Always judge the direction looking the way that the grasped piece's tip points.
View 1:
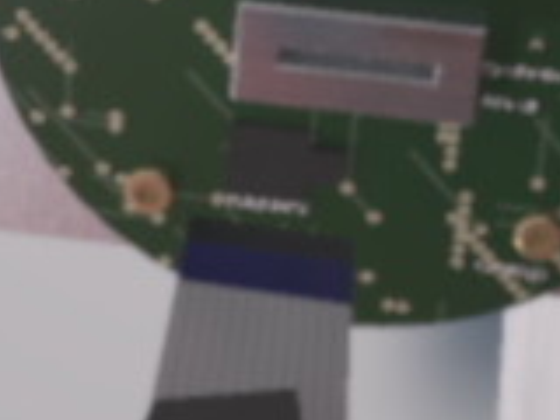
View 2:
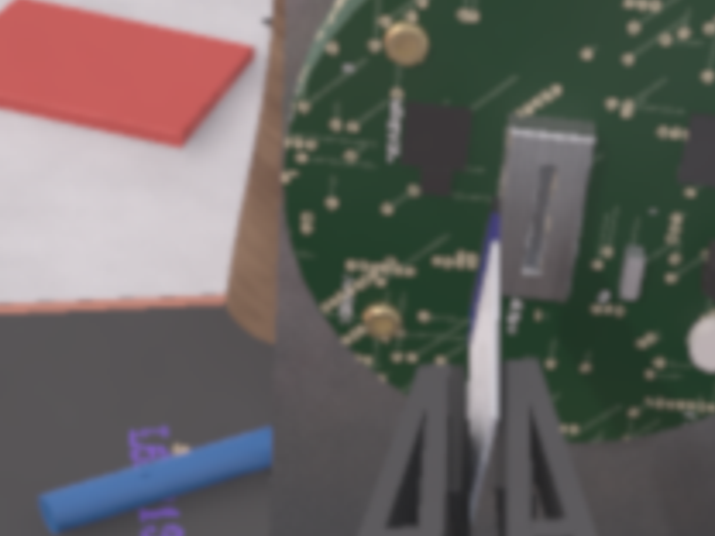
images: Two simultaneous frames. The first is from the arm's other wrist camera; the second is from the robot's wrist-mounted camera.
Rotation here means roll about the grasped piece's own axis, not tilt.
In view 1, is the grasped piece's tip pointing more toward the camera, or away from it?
away

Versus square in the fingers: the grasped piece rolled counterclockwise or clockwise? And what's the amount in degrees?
clockwise, 14°
